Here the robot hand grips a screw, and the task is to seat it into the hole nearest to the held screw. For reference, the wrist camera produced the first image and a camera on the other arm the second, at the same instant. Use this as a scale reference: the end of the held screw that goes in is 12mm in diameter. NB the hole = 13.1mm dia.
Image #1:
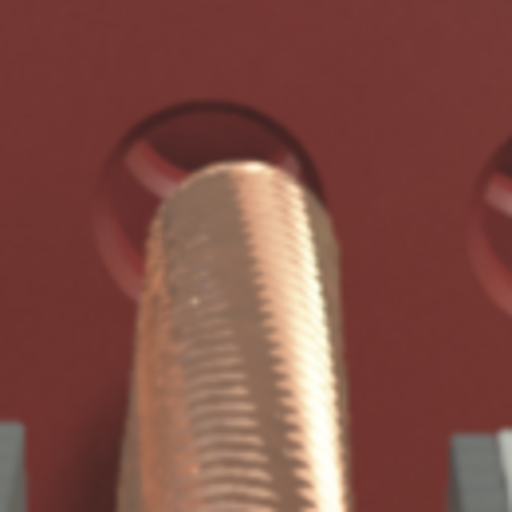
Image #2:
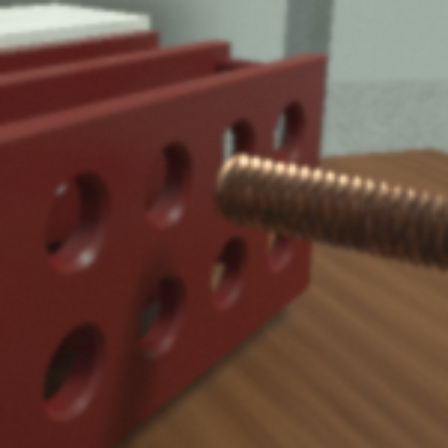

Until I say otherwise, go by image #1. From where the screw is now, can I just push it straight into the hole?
Not yet. Move the screw 2 mm to the left and 1 mm further from the camera. Then push it straight in.
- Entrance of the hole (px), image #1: (209, 214)
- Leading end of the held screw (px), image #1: (241, 251)
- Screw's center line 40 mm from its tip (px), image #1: (236, 485)
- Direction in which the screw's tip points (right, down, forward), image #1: [0.00, -0.44, 0.90]
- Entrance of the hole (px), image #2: (169, 184)
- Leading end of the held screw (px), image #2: (229, 188)
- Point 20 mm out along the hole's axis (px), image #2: (272, 207)
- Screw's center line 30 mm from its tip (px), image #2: (396, 224)
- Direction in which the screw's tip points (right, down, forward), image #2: [-0.90, -0.16, 0.40]
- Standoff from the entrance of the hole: 11 mm
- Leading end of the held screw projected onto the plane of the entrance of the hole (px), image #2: (176, 177)
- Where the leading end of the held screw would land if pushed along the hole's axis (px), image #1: (242, 202)
